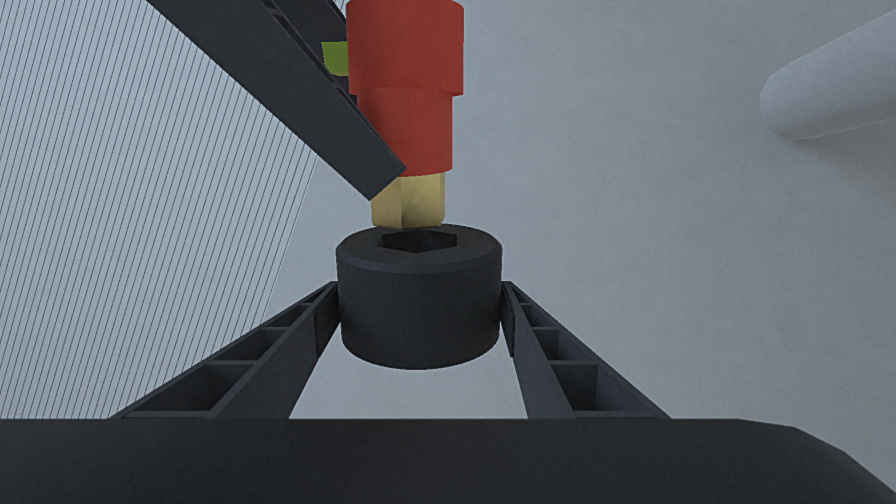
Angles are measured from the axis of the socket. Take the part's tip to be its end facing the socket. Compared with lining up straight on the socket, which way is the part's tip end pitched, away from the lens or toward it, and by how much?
Toward the lens, 3°
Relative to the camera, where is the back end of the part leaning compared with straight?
Away from the camera
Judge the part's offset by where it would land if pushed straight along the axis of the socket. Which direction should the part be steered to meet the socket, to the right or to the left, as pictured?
It should be steered to the right.
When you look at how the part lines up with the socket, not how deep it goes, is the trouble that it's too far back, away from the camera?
Yes
